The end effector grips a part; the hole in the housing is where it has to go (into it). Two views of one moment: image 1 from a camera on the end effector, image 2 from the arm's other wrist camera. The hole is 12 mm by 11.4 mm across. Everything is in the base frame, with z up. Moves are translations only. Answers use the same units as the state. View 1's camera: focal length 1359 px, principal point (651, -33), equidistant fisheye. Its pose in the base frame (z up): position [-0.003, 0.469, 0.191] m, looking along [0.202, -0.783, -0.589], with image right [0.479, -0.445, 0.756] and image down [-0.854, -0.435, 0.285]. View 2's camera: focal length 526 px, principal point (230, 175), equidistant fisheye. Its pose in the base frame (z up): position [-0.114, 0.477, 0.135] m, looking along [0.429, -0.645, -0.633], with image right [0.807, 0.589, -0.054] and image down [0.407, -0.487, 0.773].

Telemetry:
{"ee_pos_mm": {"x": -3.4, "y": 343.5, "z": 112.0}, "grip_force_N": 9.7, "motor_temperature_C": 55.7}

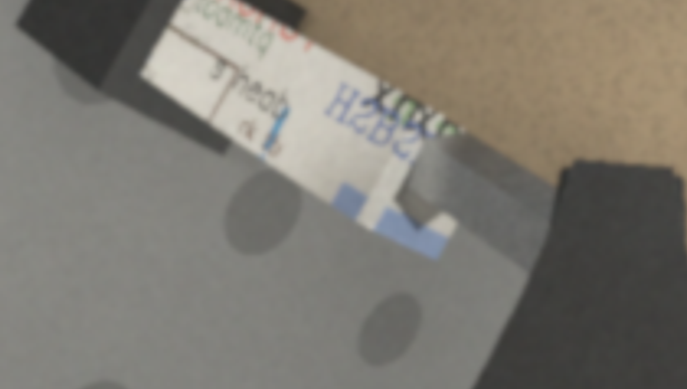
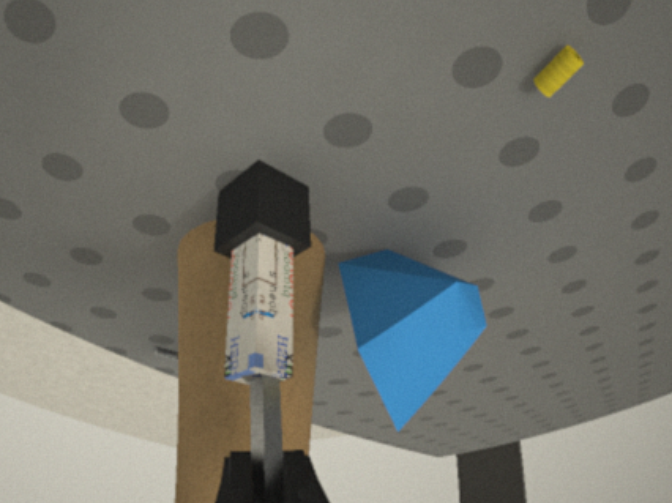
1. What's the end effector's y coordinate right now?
343.5 mm
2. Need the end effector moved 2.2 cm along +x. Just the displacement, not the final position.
{"x": 22.0, "y": 0.0, "z": 0.0}
